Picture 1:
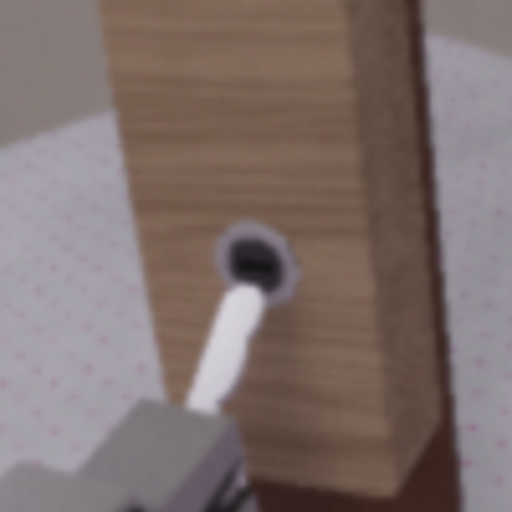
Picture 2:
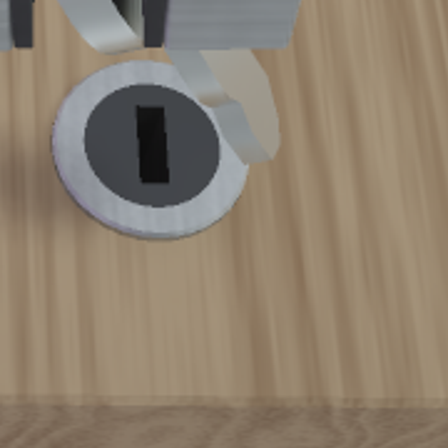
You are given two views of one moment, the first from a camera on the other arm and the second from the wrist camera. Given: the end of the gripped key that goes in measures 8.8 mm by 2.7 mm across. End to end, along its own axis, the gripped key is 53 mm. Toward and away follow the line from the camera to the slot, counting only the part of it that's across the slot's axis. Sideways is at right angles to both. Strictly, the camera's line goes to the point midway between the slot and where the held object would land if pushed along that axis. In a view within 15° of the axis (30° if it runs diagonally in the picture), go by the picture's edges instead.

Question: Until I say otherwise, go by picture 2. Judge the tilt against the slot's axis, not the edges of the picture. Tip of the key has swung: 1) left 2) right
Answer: 2
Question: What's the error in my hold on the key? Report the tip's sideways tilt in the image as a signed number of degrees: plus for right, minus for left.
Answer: 28°
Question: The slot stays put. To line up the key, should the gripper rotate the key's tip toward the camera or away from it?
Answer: Rotate the tip 14° toward the camera.
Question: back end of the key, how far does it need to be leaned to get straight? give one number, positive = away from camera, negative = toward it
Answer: +14°
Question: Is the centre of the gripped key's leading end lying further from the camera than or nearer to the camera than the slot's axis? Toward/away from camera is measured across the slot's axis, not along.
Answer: nearer
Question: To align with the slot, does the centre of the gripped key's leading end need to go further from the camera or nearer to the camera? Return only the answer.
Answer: further
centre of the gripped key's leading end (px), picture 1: (251, 289)
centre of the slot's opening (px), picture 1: (255, 266)
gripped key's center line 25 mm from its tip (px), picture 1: (214, 392)
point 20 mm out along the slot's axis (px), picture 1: (216, 307)
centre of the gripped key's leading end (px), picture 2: (265, 134)
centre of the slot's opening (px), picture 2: (152, 144)
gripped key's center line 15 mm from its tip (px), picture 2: (214, 61)
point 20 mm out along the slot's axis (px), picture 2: (189, 48)
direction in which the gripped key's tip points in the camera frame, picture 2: [0.37, 0.43, 0.82]
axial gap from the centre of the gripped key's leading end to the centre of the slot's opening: 2.14 cm
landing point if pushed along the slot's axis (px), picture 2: (217, 231)
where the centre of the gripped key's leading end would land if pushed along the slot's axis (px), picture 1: (292, 244)
